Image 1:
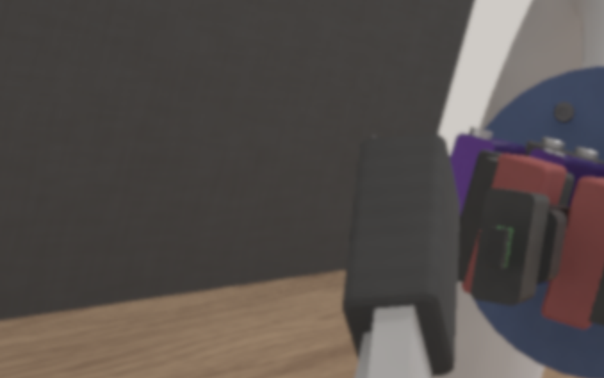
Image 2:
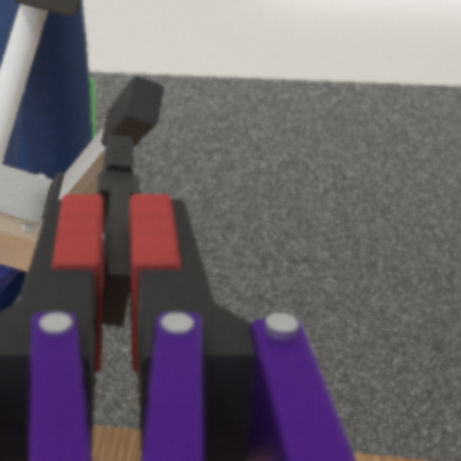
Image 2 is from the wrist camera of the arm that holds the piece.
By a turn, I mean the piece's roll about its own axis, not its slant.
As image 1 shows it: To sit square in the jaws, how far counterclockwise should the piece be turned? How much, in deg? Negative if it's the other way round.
-7
